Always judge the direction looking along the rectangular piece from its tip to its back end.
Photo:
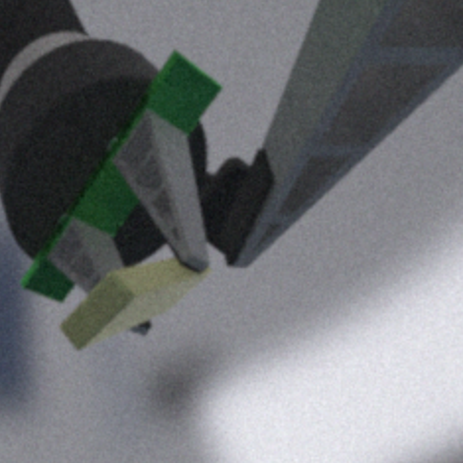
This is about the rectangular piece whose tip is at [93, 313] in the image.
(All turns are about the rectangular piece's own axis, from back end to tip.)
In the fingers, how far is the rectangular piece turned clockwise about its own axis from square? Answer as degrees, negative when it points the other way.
+6
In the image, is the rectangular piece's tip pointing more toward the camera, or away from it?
Toward
